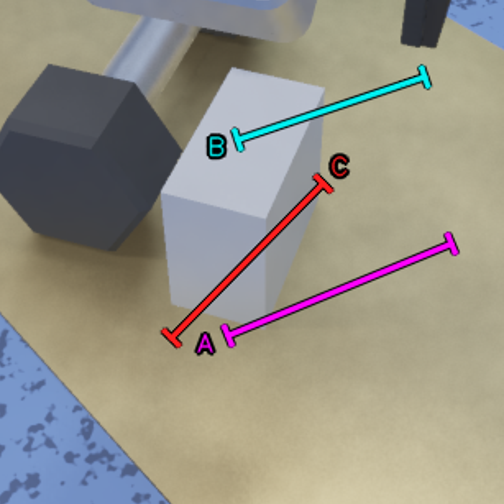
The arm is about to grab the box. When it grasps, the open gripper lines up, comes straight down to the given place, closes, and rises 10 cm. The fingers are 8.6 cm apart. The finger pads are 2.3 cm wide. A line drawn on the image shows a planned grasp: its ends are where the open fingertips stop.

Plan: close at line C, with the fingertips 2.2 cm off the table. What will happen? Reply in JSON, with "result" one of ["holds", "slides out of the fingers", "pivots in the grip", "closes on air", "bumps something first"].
{"result": "bumps something first"}
